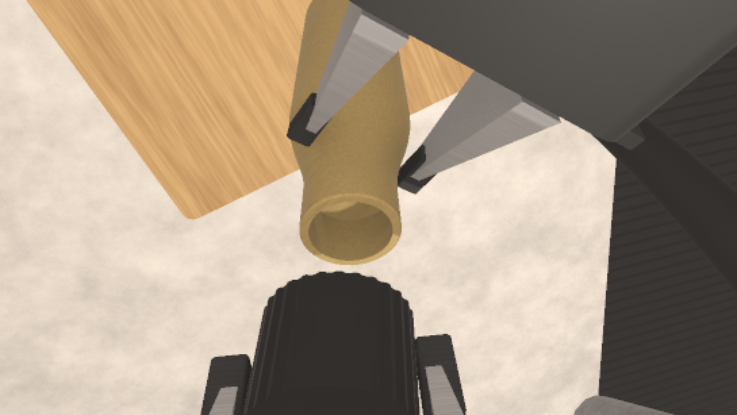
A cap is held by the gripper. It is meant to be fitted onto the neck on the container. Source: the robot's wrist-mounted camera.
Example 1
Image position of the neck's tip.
[350, 232]

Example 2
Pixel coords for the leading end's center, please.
[338, 320]

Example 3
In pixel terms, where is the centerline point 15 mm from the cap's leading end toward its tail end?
[334, 386]

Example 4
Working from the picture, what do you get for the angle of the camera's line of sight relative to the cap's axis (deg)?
57°

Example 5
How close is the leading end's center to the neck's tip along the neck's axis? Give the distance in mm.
27 mm

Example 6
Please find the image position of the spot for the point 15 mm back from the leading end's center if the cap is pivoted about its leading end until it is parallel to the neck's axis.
[337, 386]

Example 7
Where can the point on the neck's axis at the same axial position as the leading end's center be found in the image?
[351, 321]

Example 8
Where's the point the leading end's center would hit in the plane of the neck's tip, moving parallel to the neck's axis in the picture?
[340, 231]

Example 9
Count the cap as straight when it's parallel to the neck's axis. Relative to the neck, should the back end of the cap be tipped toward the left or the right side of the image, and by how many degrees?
Toward the right side, 3 degrees

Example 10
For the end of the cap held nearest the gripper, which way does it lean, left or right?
left

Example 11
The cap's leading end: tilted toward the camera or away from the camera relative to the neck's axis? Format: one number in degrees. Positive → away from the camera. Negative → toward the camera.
0

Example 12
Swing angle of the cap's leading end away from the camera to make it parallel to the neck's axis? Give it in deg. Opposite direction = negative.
0

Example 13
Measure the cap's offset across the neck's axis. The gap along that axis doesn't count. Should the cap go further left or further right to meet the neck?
right

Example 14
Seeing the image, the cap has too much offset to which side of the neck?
The left
